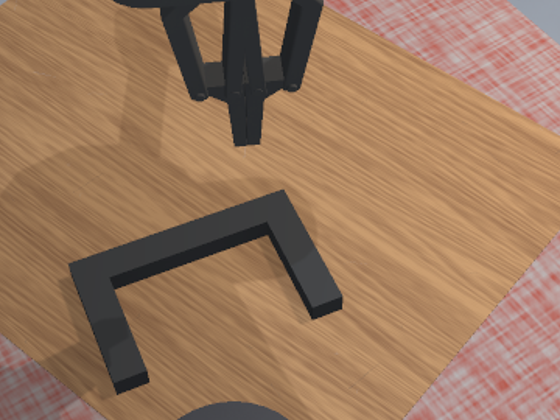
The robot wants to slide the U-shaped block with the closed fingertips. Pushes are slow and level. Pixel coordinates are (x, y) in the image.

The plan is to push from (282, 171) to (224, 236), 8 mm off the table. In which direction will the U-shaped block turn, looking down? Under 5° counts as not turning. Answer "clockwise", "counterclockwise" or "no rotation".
clockwise
